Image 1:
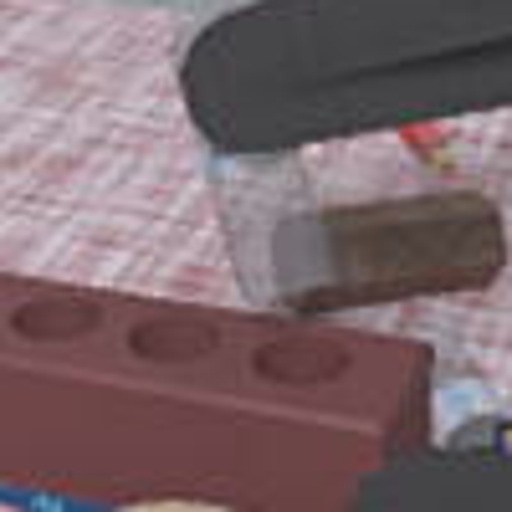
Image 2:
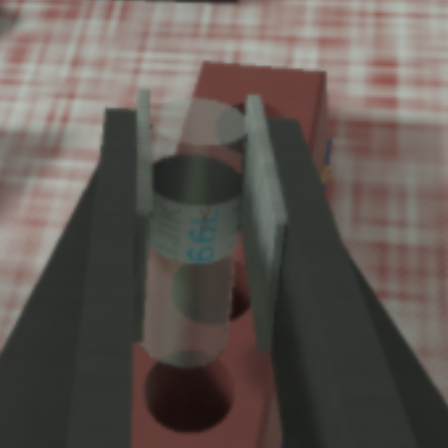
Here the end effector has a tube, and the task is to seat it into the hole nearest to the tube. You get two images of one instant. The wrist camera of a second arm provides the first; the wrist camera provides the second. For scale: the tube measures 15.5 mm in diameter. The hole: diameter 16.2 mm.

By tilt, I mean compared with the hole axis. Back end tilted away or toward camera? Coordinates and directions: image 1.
away

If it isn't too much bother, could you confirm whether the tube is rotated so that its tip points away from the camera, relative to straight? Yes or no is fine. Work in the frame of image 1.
No

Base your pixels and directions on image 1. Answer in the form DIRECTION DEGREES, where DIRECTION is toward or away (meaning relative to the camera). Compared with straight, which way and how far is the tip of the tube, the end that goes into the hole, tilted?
toward 11

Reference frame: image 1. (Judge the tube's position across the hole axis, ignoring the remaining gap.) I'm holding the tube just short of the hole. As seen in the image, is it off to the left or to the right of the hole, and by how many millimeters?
To the left, 1.6 mm

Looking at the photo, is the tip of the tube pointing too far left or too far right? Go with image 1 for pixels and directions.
It's pointing too far right.

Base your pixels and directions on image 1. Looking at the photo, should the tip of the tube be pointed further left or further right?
It should be pointed further left.
